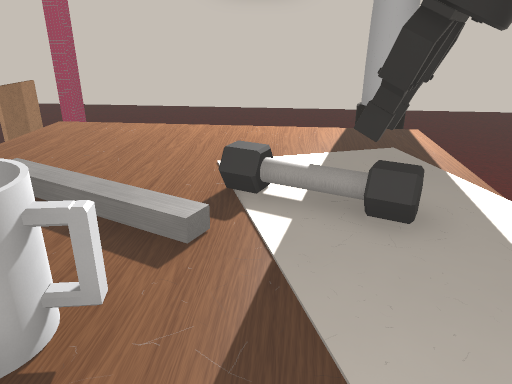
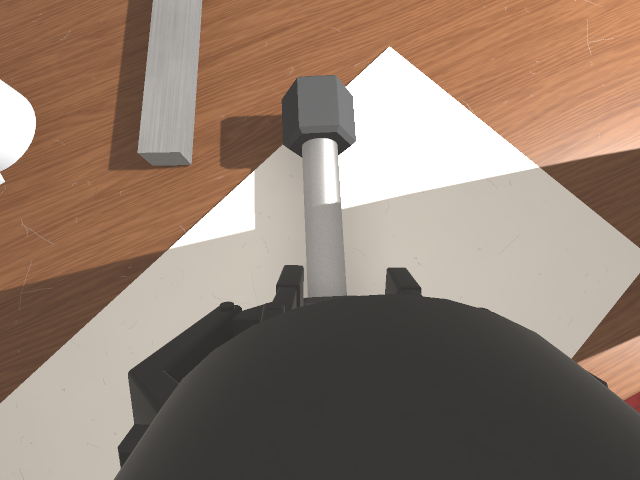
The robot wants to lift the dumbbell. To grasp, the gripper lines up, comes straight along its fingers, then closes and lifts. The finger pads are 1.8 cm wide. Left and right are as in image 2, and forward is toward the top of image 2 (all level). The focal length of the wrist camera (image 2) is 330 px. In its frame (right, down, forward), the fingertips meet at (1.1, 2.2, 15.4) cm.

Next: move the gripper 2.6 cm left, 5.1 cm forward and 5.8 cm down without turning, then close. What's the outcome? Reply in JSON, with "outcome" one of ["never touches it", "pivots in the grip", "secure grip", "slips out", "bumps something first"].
{"outcome": "bumps something first"}

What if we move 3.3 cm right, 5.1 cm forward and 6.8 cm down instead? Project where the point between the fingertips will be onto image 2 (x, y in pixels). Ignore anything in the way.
(383, 220)

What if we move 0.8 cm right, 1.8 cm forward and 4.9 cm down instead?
(351, 263)
